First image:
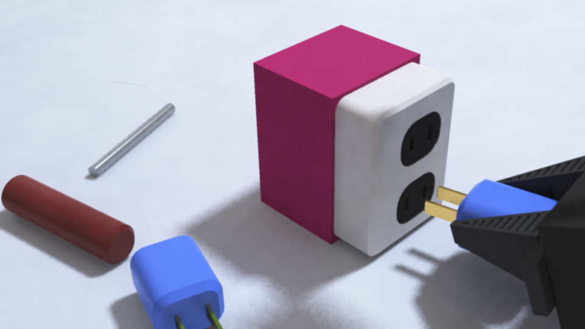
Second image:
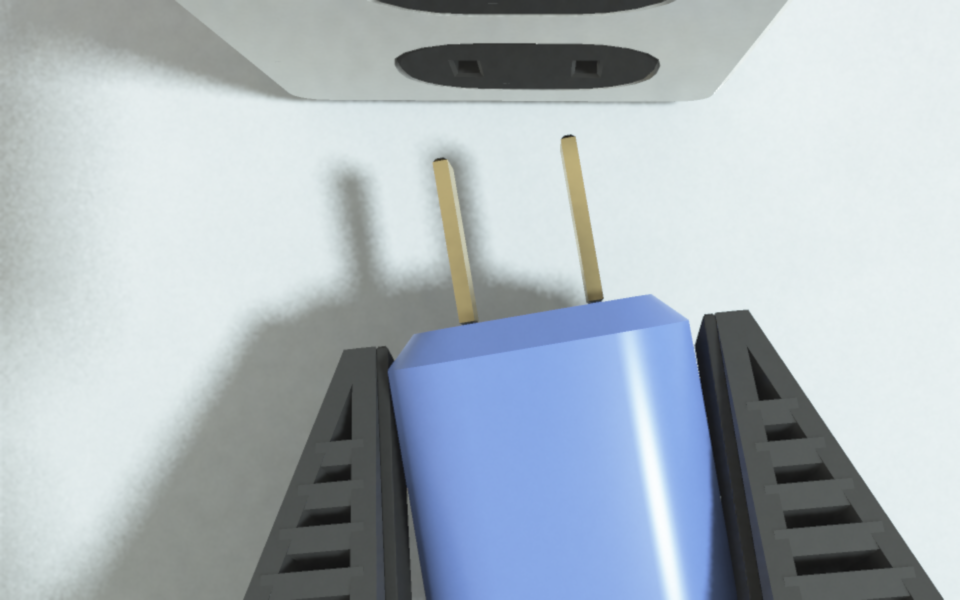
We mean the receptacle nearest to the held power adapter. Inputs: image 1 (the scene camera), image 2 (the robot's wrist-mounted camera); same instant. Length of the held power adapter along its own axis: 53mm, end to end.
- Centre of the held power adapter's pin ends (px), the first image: (431, 198)
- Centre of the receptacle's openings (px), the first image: (416, 198)
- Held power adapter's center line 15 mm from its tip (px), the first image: (463, 209)
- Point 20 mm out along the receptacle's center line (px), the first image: (452, 217)
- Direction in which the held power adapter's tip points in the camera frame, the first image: [-0.82, -0.29, 0.50]
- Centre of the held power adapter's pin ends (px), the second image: (504, 151)
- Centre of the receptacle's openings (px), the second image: (526, 69)
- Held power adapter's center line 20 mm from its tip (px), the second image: (538, 347)
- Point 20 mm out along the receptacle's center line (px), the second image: (523, 258)
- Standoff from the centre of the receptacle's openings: 9.5 mm
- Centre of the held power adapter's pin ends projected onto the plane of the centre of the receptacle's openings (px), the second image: (506, 56)
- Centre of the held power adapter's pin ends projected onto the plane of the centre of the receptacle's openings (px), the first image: (414, 190)
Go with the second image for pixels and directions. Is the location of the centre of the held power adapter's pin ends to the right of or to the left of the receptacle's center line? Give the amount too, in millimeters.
2.1 mm left
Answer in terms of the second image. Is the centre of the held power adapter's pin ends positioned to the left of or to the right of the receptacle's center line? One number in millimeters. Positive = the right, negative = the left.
-2.1
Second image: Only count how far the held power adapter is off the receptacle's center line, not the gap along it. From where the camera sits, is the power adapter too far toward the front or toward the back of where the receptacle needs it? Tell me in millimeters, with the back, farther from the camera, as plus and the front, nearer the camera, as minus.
-5.5 mm
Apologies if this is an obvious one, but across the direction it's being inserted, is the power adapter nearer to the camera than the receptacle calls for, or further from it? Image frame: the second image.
nearer
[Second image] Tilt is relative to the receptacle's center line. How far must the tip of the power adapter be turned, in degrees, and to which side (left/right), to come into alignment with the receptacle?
11 degrees, right
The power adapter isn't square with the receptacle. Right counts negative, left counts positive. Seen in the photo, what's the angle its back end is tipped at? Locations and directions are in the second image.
-11°
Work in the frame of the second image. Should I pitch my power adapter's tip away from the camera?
No.
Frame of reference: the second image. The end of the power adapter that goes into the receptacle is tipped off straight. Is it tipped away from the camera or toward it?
away
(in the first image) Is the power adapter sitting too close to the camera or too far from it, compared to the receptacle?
Too close
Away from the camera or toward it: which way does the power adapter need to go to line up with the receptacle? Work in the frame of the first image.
away
